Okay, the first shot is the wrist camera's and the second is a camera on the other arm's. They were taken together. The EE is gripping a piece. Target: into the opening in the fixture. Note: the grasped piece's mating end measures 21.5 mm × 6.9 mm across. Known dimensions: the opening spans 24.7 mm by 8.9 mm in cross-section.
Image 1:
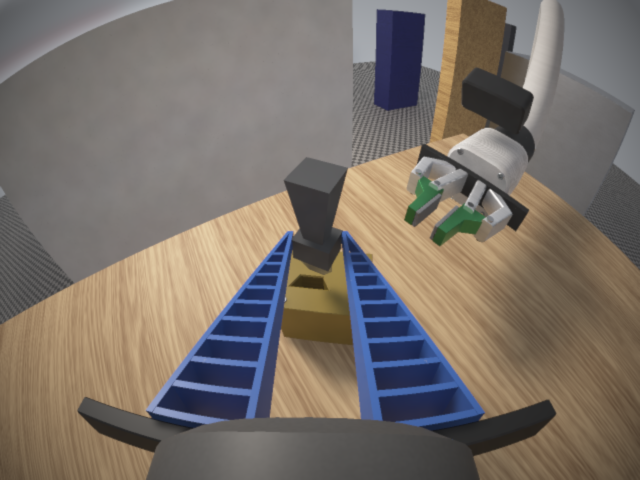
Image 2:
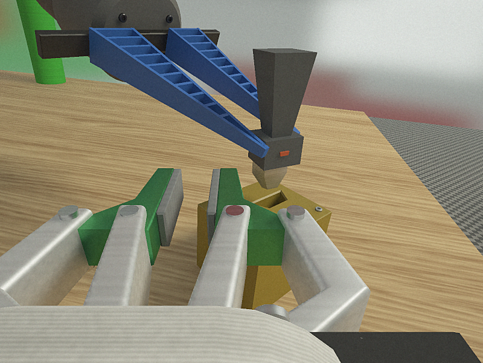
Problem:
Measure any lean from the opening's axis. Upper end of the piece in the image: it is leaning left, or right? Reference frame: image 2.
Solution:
left

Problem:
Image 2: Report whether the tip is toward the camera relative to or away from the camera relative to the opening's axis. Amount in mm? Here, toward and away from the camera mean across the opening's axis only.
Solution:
4.8 mm toward

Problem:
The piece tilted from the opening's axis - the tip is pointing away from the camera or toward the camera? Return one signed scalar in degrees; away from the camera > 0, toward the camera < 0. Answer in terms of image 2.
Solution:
1

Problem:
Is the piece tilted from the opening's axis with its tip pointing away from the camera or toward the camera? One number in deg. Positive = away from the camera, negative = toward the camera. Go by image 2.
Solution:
1

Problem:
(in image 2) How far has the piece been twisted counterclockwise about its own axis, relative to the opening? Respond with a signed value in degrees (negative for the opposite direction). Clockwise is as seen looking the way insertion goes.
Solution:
-17

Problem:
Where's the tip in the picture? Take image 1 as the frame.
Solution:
(317, 270)

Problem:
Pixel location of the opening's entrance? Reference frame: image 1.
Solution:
(310, 281)

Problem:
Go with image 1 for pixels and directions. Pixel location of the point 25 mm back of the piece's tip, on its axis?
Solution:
(317, 243)

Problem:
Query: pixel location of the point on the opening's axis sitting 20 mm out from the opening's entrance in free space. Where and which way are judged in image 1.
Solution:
(308, 262)

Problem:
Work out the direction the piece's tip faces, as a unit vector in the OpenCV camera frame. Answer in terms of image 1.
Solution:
[0.00, 0.67, 0.75]

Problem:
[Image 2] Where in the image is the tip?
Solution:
(271, 187)

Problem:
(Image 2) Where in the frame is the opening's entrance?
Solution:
(272, 199)

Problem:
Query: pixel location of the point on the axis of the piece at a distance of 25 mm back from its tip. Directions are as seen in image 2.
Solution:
(274, 145)

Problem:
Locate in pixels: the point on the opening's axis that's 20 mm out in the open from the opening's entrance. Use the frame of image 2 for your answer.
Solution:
(276, 169)

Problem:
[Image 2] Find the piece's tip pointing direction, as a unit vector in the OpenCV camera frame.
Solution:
[-0.02, 0.88, 0.47]

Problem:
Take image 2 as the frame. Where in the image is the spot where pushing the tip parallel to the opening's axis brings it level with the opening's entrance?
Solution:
(268, 203)

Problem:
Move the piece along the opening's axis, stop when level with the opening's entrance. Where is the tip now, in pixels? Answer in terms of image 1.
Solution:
(318, 280)
